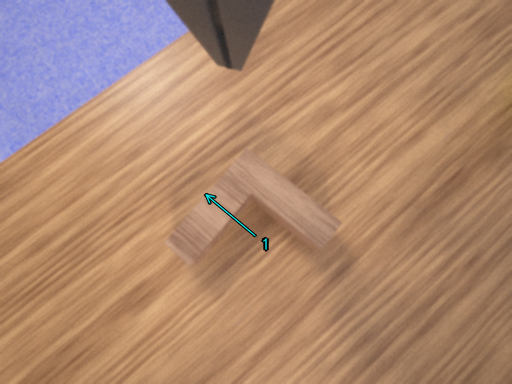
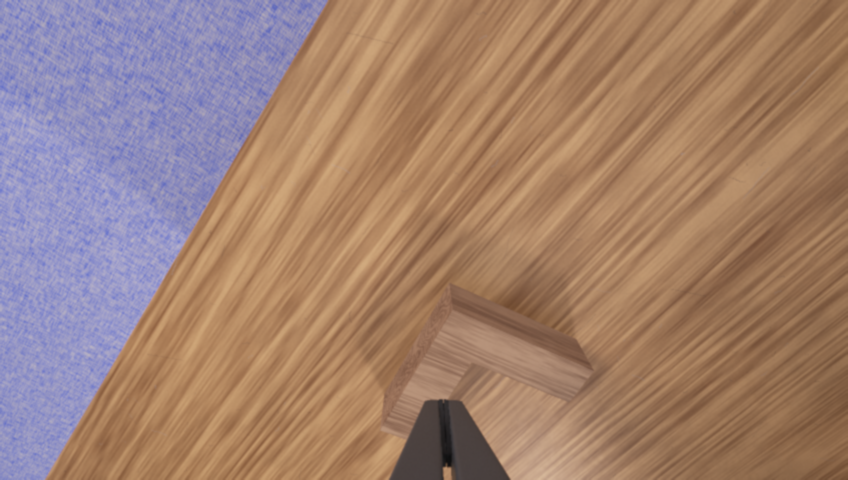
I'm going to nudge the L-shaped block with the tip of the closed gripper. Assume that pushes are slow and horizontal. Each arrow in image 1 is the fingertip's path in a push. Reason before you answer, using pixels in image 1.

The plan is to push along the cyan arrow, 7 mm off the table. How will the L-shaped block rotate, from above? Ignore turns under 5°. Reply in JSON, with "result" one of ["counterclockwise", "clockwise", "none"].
Center of mass: (251, 208)
Path: (255, 235) to (206, 194)
Looking along the push, its line passes 14 mm left of the center of mass.
Pushing on the left turns it clockwise.
Answer: {"result": "clockwise"}
